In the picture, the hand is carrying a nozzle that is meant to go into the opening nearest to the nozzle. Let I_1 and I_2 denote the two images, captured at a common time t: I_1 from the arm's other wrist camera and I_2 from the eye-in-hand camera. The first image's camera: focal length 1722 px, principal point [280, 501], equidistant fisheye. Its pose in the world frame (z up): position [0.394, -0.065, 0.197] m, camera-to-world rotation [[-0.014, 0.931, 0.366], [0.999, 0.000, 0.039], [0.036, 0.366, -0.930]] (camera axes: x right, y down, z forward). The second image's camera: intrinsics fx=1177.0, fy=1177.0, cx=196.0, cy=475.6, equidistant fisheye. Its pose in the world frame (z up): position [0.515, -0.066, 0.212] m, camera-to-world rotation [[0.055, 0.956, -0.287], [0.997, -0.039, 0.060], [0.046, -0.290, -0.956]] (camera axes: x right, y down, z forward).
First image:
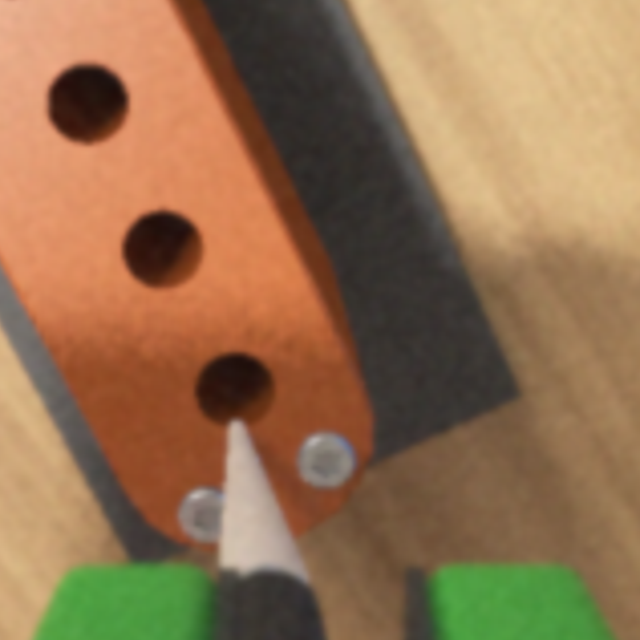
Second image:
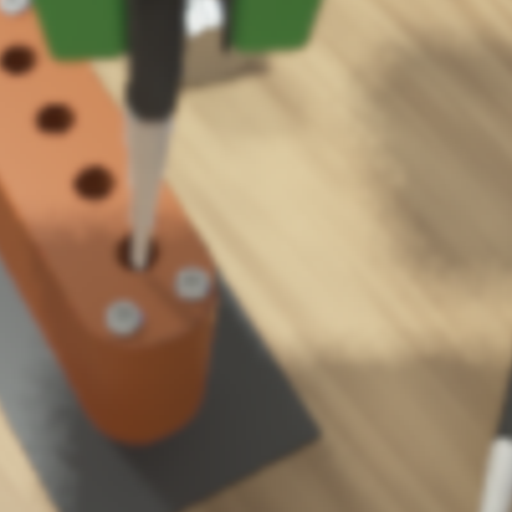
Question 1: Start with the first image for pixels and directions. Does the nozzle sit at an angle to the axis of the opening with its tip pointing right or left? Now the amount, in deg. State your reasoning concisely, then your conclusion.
Tip at [237, 428]
30 mm back along its center line: [260, 566]
If it were straight, that would be at [243, 580]
The difference has a component of 17.4 px right
At about 15.51 px/mm, that's 17.4 / 15.51 = 1.1 mm
Its rear end leans asin(1.1 / 30) = 2° that way, so its tip points left
So: left, 2°
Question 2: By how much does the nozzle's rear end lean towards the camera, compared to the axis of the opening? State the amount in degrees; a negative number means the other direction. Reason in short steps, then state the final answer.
If it were straight, the nozzle would be seen about 19° from end-on
It's seen about 17° from end-on
Its rear end leans 19 - 17 = 2° closer to the camera, so its tip points farther from the camera
So: 2
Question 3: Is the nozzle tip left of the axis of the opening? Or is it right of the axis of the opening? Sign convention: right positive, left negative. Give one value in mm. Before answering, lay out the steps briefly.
Tip at [237, 428], opening at [235, 390]
Gap along the axis ≈ 1.5 mm
Pushed straight in, it lands at [237, 422]
Its miss has a component of 0.6 px right
Scale that way ≈ 12.3 px/mm
Offset = 0.6 / 12.3 = 0.0 mm
So: 0.0
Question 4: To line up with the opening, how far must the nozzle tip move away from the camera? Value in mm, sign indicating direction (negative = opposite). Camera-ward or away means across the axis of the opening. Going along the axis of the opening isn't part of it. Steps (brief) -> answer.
The first image: tip at [237, 428], opening at [235, 390]
The second image: tip at [139, 264], opening at [137, 252]
Let g be the gap along the axis, d the offset away from the first image's camera, and s the offset to the right in the first image
s ≈ 0.1 mm
In the first image it looks 3.1 mm out along the axis: 0.31 g + 0.95 d = 3.1
In the second image it looks -1.8 mm out along the axis: 0.47 g - 0.88 d + 0.07 s = -1.8
Solving: g = 1.4 mm, d = 2.8 mm
So: -2.8
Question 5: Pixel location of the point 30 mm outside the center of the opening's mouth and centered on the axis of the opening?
[240, 532]
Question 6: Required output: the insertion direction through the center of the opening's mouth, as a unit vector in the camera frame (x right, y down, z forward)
[-0.04, -0.37, 0.93]
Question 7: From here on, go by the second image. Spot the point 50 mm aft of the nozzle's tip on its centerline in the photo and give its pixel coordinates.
[157, 32]
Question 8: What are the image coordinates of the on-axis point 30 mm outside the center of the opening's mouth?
[137, 136]
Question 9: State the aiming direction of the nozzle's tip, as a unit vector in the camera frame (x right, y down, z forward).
[-0.08, 0.32, 0.94]
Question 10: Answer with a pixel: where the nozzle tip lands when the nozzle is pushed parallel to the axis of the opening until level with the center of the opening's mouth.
[139, 269]
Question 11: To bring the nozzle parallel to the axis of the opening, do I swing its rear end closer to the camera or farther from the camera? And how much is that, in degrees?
closer, 2°
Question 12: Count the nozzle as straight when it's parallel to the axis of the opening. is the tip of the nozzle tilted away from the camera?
no
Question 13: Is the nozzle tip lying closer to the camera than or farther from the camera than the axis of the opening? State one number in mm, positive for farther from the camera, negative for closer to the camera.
-2.8
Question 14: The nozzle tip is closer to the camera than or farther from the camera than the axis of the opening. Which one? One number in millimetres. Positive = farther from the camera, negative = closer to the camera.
-2.8
